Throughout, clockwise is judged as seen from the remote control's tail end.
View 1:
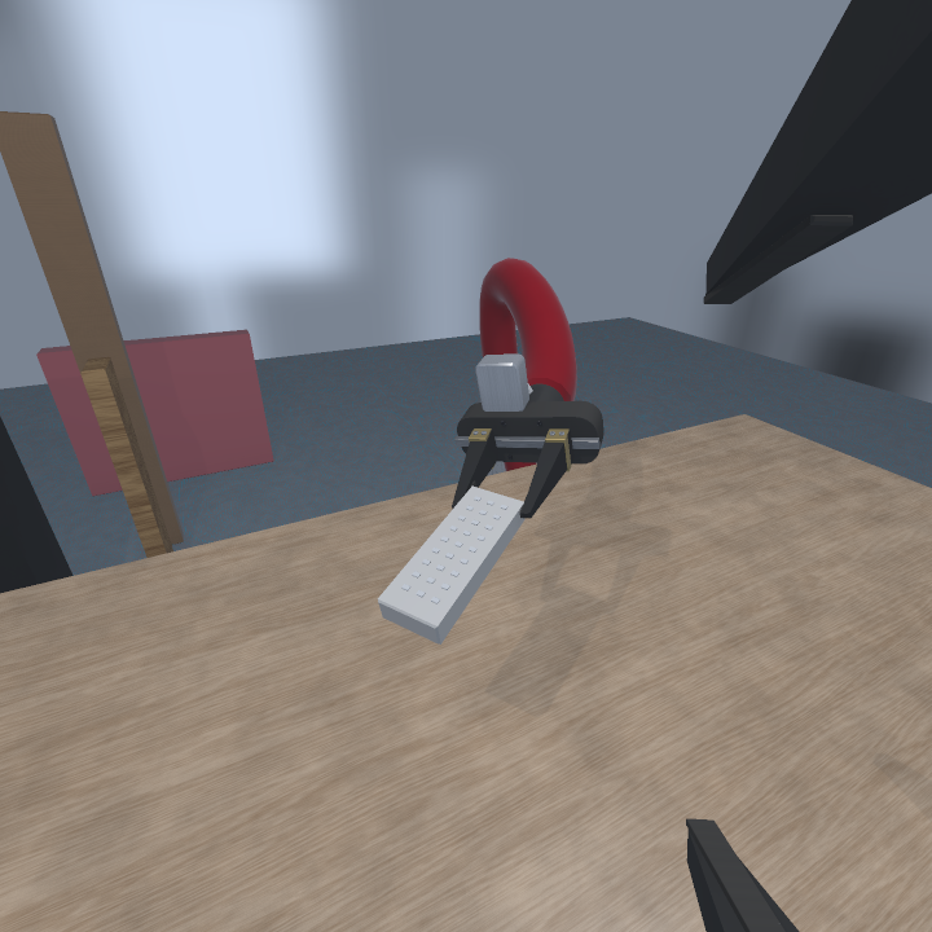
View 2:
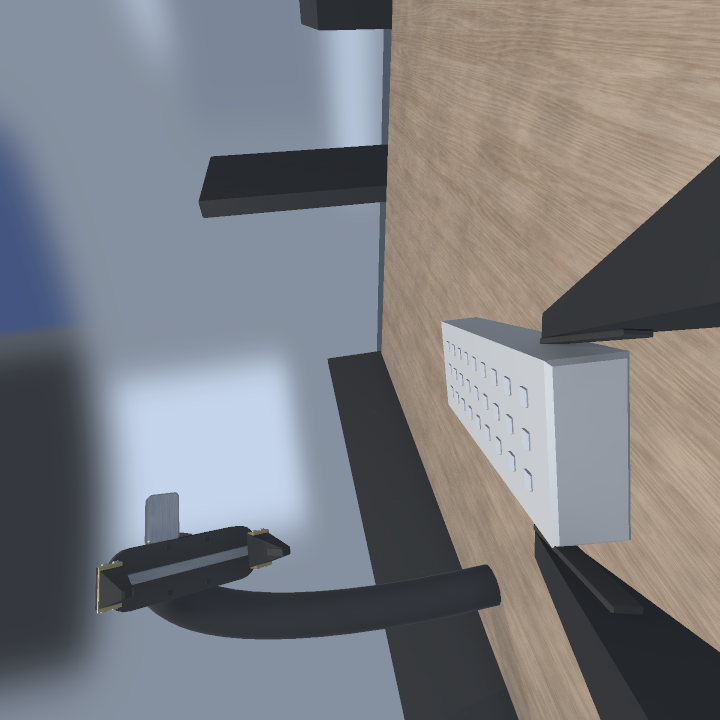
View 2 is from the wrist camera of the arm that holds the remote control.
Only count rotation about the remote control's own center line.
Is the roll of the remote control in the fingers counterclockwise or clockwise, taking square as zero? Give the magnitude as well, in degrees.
counterclockwise, 9°

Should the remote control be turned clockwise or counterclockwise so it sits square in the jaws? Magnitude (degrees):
clockwise, 9°
